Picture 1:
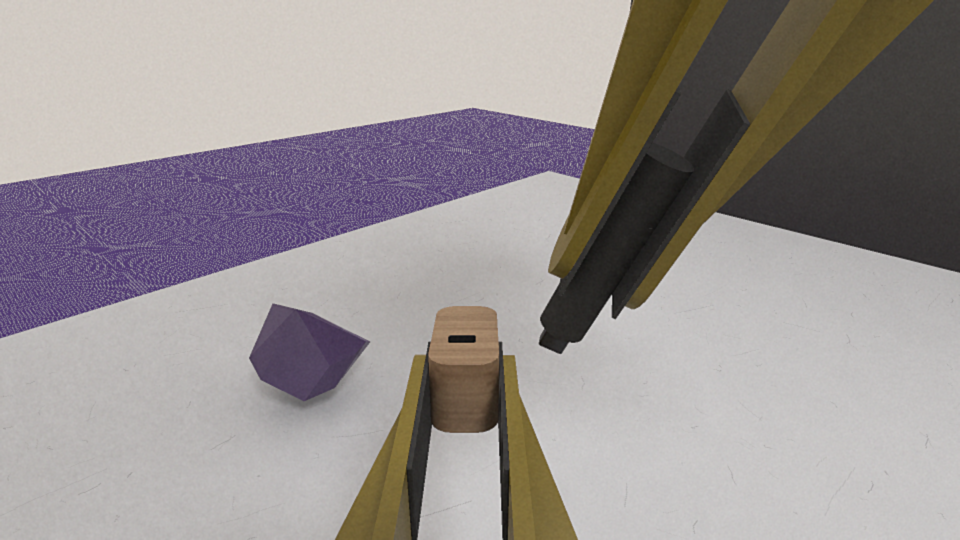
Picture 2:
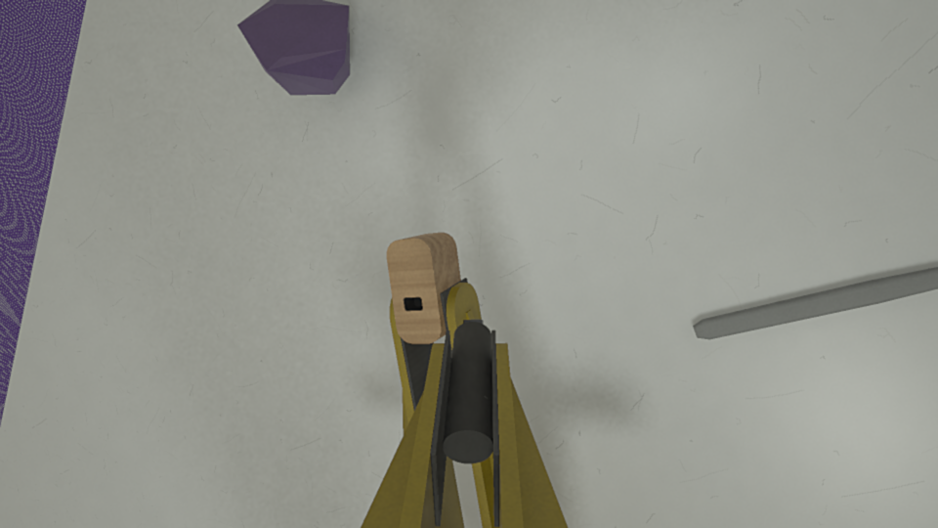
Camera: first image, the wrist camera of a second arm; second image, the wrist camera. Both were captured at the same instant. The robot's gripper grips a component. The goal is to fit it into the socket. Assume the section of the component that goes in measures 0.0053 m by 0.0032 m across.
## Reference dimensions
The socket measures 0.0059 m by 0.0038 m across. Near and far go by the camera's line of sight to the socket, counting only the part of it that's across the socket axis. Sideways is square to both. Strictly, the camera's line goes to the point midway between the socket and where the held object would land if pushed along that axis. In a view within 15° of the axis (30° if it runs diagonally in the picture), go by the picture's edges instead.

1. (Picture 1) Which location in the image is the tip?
(550, 345)
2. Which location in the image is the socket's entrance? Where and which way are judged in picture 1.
(462, 338)
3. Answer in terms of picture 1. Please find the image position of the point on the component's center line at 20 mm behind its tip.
(594, 273)
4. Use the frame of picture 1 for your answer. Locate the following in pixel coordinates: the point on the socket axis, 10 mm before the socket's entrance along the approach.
(461, 296)
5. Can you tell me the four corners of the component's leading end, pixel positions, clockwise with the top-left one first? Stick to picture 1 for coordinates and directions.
(539, 335), (562, 345), (561, 355), (537, 345)
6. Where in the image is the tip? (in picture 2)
(473, 324)
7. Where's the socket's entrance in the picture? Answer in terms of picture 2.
(413, 304)
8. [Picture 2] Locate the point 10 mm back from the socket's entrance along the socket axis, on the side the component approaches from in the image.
(393, 312)
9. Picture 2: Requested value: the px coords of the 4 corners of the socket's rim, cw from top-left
(403, 297), (421, 297), (423, 310), (405, 310)
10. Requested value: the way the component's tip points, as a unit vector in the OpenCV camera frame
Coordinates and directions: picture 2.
[0.03, -0.41, 0.91]
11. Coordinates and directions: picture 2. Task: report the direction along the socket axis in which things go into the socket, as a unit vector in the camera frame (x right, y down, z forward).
[0.42, -0.16, 0.90]
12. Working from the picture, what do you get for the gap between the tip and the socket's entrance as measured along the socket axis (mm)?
1.4 mm
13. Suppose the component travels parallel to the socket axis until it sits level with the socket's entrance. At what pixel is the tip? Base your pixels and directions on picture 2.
(475, 323)
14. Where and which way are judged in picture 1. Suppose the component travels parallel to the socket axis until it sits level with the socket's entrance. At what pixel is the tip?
(550, 351)
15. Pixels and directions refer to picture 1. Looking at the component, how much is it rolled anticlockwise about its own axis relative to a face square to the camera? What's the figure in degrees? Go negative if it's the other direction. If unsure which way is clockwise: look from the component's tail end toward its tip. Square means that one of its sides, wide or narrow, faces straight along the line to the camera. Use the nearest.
14
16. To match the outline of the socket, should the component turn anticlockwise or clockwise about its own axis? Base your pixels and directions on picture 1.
anticlockwise
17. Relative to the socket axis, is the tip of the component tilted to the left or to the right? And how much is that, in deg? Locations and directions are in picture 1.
left, 21°
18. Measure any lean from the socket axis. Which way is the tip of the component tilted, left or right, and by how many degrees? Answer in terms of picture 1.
Left, 21 degrees
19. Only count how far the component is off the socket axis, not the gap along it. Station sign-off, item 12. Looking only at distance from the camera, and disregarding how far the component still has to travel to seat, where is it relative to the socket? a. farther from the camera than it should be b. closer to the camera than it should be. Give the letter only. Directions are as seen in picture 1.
b
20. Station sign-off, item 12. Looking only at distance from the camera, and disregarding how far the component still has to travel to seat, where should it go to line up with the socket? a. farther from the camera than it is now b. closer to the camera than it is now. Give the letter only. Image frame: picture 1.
a
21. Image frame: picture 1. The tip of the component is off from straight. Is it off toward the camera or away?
away
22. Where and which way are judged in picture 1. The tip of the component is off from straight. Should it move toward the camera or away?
toward
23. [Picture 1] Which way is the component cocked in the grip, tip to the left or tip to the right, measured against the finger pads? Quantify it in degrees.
0°
